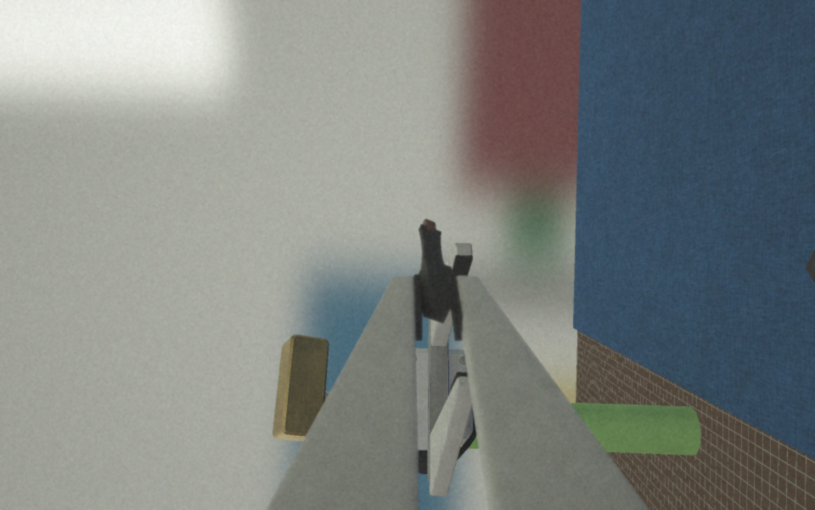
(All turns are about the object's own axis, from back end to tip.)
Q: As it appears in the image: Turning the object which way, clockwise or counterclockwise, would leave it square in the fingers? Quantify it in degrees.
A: counterclockwise, 22°
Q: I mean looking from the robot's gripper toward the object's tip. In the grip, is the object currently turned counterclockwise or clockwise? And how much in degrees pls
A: clockwise, 22°
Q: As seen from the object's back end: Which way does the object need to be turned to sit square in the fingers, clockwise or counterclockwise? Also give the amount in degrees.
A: counterclockwise, 22°
